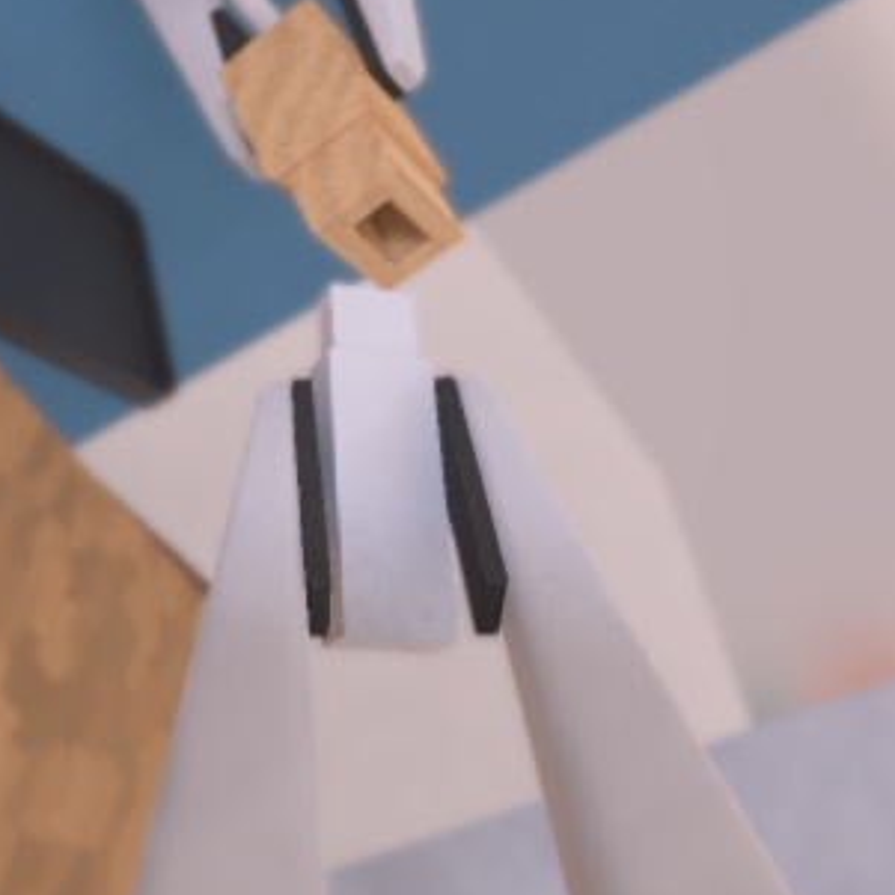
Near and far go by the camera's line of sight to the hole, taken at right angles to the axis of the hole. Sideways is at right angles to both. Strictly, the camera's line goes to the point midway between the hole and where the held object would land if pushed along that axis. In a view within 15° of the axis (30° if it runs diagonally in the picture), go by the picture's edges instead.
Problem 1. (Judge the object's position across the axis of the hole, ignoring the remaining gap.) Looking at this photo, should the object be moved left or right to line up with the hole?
It should be moved right.
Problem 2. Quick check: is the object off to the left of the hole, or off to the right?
It's off to the left.
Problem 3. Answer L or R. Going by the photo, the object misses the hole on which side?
L
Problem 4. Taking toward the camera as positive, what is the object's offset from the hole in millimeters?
4 mm
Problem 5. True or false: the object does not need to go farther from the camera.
False
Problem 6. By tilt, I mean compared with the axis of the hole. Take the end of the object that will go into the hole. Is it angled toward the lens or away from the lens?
Toward the lens
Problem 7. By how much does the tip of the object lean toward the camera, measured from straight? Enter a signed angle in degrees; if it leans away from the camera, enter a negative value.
5.0°
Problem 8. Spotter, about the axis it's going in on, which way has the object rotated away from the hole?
Counterclockwise
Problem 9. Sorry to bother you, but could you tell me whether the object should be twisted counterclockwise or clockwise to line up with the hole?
Clockwise
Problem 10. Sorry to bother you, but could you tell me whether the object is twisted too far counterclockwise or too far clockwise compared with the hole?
Counterclockwise
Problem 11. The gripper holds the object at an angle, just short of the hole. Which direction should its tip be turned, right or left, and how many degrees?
Left, 20.3 degrees
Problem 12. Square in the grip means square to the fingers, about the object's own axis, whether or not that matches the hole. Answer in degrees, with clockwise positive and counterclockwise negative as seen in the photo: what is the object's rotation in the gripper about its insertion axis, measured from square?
+18.1°
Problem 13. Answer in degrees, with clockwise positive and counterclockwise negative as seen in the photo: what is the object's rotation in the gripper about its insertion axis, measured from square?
+18.1°
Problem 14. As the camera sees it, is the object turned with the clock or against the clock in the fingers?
with
